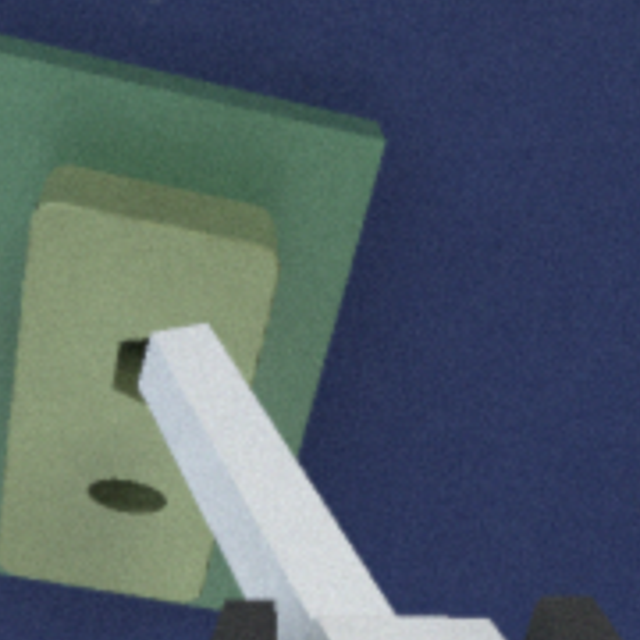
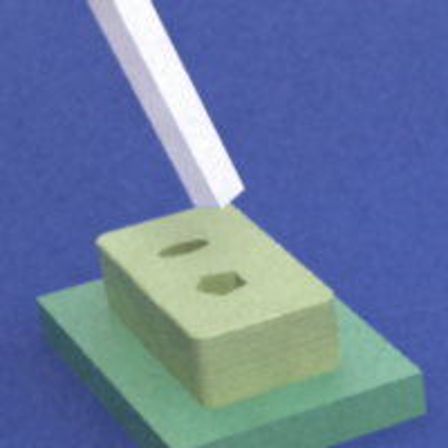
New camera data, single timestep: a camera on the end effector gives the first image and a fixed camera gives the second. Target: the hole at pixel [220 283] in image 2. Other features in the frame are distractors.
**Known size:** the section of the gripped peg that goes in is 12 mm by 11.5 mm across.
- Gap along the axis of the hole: 30.3 mm
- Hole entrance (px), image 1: (150, 371)
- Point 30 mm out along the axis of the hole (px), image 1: (140, 463)
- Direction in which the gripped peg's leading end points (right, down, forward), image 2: [0.30, 0.70, 0.65]
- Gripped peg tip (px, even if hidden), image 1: (180, 361)
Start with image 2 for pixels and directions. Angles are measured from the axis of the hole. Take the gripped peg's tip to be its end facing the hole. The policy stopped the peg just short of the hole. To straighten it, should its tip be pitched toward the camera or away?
Its tip should be pitched toward the camera.
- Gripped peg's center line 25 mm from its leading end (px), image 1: (238, 463)
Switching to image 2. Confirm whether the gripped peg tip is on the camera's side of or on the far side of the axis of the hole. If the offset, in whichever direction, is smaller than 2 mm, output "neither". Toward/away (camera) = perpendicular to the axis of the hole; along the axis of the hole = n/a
Camera's side
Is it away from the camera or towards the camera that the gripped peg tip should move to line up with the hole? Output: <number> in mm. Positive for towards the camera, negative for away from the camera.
-15.9
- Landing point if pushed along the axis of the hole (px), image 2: (237, 311)
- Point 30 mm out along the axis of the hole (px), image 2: (203, 171)
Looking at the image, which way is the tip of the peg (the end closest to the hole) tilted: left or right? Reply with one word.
right
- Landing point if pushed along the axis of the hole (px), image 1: (184, 277)
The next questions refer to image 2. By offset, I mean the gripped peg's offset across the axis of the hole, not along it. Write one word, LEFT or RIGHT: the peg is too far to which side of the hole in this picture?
RIGHT
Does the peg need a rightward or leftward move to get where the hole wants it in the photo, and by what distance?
Leftward, 3.1 mm
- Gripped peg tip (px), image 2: (220, 196)
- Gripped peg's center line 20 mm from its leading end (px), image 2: (184, 126)
